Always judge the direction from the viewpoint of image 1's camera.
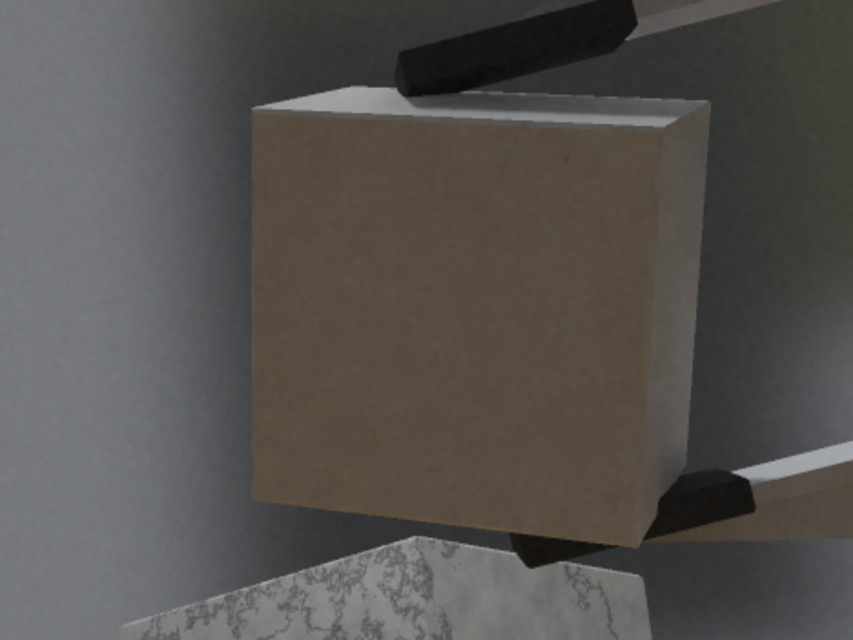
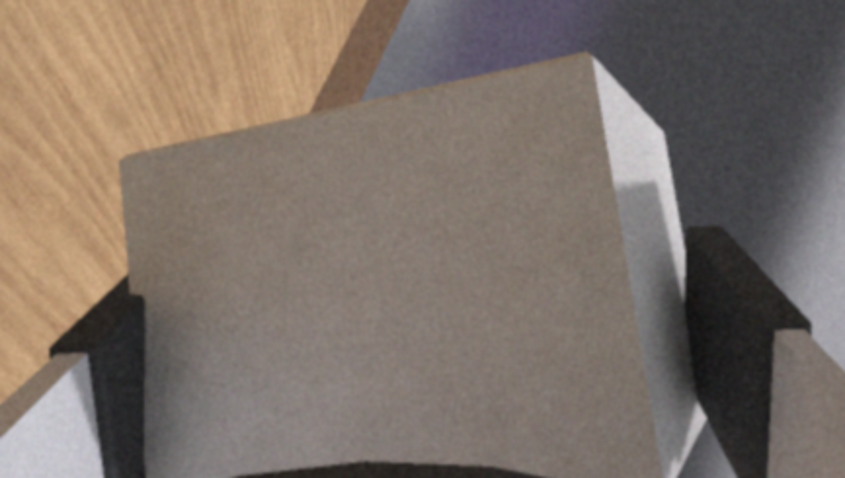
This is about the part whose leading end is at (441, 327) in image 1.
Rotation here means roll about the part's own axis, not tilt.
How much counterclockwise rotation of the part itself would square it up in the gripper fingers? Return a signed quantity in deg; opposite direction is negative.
19
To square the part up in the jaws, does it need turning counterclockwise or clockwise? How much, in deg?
19 deg counterclockwise
